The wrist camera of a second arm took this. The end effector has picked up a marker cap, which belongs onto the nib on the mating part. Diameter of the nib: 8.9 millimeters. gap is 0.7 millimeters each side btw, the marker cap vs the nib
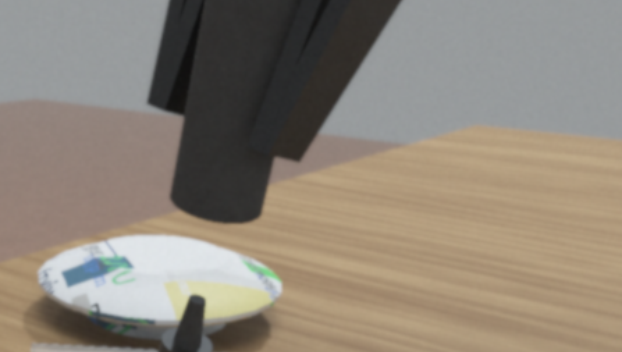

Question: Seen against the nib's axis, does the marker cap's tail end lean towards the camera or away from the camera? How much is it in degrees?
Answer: Away, 2.8°

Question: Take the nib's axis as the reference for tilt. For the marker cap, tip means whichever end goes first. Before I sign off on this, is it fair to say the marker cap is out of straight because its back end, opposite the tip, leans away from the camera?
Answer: Yes

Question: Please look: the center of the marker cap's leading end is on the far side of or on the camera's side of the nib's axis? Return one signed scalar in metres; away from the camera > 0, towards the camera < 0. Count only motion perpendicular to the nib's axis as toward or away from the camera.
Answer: -0.003

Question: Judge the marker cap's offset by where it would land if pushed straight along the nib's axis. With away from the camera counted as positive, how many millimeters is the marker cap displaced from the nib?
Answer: -3 mm

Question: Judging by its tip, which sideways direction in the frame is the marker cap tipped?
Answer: Right

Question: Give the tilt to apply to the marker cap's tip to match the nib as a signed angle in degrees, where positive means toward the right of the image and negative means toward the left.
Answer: -1.5°
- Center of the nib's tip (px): (197, 298)
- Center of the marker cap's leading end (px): (215, 205)
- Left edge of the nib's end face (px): (189, 296)

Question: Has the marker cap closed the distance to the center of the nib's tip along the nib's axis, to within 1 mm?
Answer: No
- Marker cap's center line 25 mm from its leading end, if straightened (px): (256, 31)
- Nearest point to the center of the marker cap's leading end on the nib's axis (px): (221, 199)
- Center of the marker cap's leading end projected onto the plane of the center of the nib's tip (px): (191, 306)
